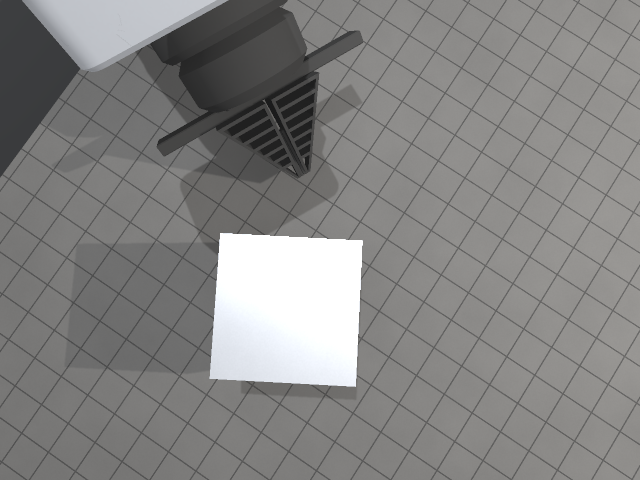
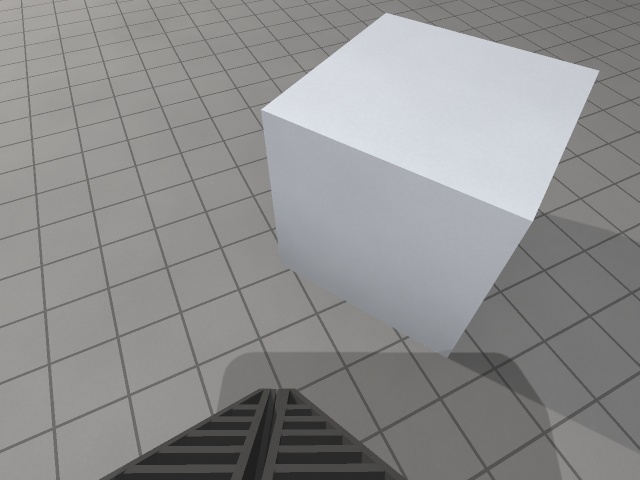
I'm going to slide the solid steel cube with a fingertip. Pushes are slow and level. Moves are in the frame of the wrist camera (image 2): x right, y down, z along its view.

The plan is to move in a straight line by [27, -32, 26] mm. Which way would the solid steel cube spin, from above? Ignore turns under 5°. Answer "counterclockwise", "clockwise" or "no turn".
no turn

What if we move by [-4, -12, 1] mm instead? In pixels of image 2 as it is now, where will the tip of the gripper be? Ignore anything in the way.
[261, 349]
